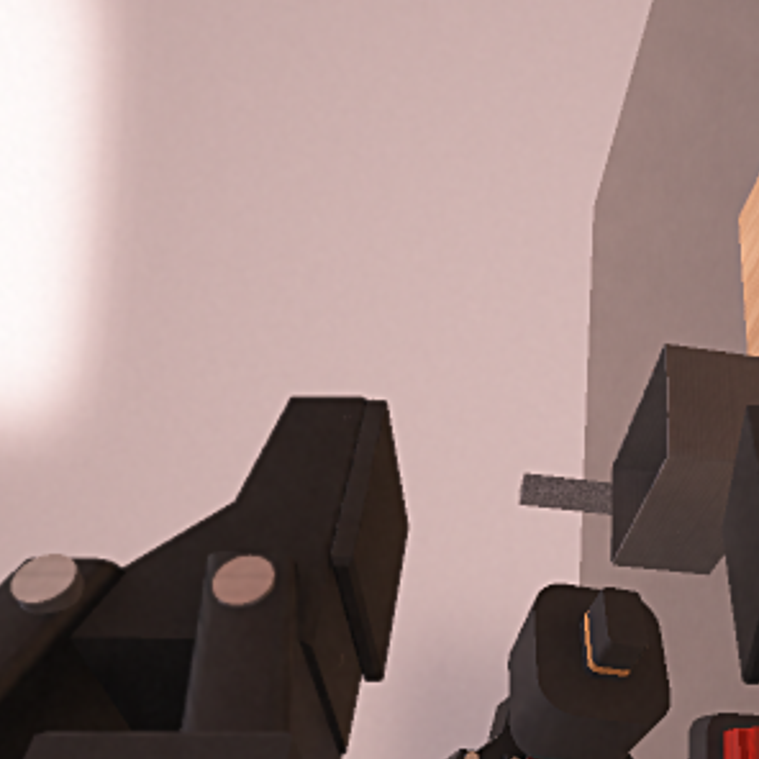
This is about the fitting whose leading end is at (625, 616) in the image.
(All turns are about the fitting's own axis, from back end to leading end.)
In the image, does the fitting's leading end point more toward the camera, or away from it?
Toward
